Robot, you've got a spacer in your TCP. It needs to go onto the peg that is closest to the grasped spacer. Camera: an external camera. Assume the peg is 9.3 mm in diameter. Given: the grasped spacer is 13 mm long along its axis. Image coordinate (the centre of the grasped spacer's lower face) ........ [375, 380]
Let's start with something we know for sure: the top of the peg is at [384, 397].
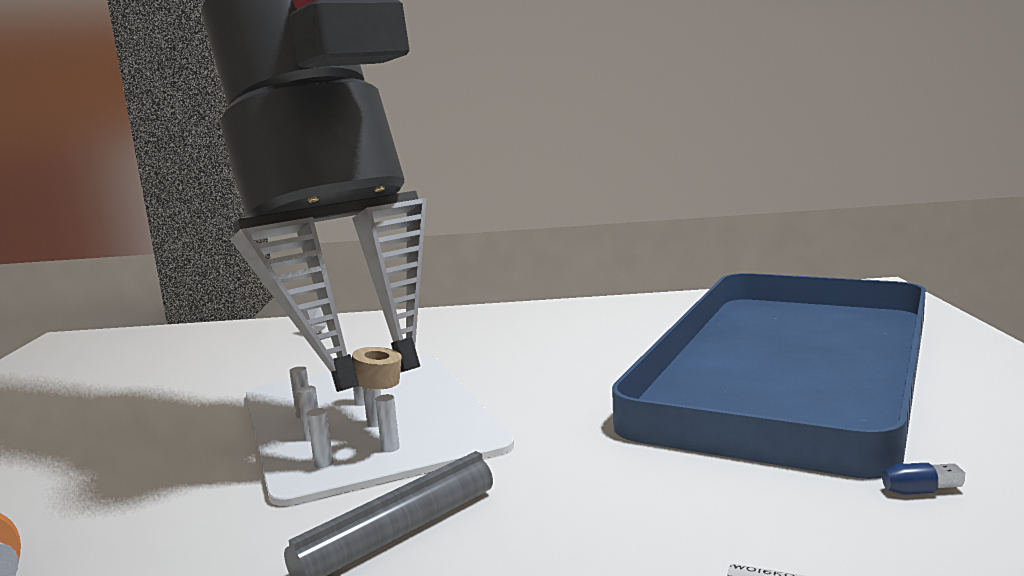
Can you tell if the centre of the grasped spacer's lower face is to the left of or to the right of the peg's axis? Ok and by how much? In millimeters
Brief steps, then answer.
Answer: Lower end at [375, 380], peg at [384, 397]
Gap along the axis ≈ 10.8 mm
Pushed straight on, it lands at [377, 400]
Its miss has a component of 7.3 px left
Scale that way ≈ 2.07 px/mm
Offset = 7.3 / 2.07 = 3.5 mm
Final answer: left, 3.5 mm
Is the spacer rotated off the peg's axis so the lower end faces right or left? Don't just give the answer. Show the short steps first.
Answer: Lower end at [375, 380]
10 mm back along its center line: [376, 361]
If it were straight, that would be at [373, 360]
The difference has a component of 3.6 px right
At about 2.1 px/mm, that's 3.6 / 2.1 = 1.7 mm
Its top leans asin(1.7 / 10) = 10° that way, so its lower end points left
Final answer: left
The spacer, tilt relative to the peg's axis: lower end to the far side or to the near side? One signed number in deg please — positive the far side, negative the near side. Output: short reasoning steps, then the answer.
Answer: If it were straight, the spacer would be seen about 70° from end-on
It's seen about 68° from end-on
Its top leans 70 - 68 = 2° to the near side, so its lower end points to the far side
Final answer: 2
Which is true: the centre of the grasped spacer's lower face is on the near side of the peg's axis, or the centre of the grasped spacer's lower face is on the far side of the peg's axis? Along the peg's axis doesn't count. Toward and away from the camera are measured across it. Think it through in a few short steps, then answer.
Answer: Lower end at [375, 380], peg at [384, 397]
Gap along the axis ≈ 10.8 mm
Pushed straight on, it lands at [377, 400]
Its miss has a component of 2.0 px to the near side
Scale that way ≈ 0.76 px/mm
Offset = 2.0 / 0.76 = 2.6 mm
Final answer: near side
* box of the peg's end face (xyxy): [375, 394, 394, 401]
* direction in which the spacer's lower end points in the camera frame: [-0.11, 0.96, 0.26]
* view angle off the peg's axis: 68 degrees
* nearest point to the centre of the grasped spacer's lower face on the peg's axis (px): [382, 377]
